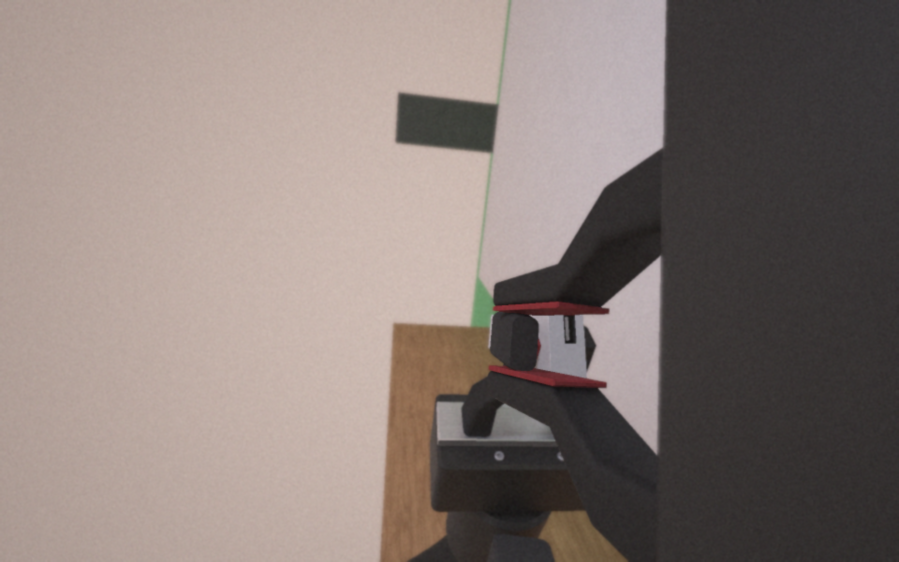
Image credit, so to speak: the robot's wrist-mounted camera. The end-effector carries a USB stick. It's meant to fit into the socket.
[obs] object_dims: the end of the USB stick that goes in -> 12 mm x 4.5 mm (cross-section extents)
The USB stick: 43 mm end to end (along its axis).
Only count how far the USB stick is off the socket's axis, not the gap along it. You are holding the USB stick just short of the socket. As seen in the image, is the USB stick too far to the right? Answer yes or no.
No

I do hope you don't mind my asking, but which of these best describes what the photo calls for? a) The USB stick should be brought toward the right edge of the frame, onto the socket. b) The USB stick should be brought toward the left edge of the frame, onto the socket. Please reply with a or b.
a

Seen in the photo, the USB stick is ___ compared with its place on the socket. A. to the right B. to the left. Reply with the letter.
B

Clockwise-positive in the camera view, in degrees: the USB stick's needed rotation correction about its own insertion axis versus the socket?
-6°

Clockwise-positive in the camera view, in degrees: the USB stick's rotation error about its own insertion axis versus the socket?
6°

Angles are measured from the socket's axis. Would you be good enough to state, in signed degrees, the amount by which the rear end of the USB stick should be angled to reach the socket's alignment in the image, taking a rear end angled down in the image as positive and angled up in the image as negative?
-4°

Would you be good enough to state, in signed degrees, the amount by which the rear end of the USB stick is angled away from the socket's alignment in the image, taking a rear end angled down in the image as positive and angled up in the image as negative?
+4°

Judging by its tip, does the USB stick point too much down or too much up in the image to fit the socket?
up

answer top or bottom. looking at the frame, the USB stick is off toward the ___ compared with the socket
bottom

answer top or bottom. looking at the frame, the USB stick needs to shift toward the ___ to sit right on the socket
top
